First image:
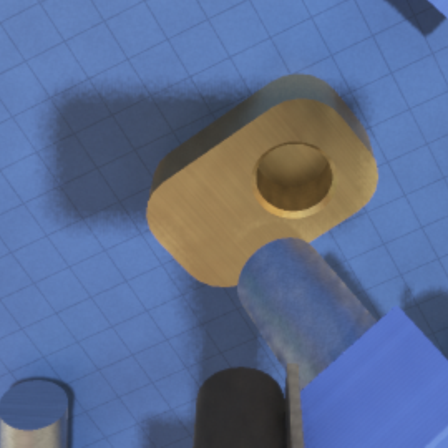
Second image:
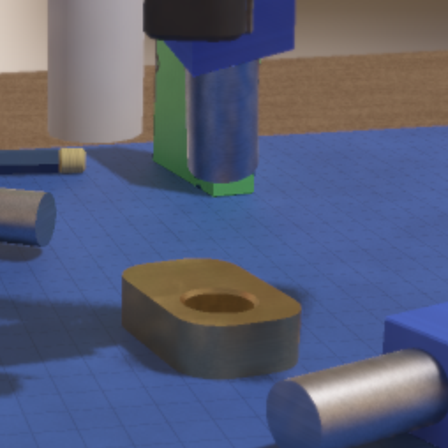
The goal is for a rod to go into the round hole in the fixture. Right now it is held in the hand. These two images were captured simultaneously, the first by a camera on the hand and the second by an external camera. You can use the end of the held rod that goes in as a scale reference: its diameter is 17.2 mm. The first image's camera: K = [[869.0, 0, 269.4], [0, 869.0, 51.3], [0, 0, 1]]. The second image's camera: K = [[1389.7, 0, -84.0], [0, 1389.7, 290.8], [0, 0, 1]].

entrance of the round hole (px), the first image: [294, 180]
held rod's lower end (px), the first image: [279, 277]
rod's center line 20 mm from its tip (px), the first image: [327, 341]
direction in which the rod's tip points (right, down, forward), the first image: [-0.39, -0.32, 0.86]
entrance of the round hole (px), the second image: [219, 300]
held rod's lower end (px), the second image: [222, 163]
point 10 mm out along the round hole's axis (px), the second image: [220, 262]
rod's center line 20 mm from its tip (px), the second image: [221, 95]
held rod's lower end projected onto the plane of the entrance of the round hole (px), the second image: [217, 294]
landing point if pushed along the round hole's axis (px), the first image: [274, 185]
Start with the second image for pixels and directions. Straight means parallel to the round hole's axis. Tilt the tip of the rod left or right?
Left
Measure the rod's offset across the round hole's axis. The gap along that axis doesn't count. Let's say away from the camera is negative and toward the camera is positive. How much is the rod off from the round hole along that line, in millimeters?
-4.7 mm
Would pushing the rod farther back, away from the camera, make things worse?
Yes
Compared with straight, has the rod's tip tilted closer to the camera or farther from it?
Farther from the camera.
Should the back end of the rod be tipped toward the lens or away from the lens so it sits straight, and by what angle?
Away from the lens, 22°
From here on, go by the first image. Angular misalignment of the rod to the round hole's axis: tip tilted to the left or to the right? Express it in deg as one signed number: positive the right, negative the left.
-22
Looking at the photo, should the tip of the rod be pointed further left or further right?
It should be pointed further right.
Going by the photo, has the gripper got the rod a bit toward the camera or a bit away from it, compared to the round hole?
A bit away from the camera, 0.9 mm.
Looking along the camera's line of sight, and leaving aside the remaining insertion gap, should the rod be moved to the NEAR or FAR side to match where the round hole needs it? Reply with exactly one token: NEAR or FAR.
NEAR
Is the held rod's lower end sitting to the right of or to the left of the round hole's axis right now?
left
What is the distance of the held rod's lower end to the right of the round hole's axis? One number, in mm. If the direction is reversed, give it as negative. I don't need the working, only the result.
-4.6
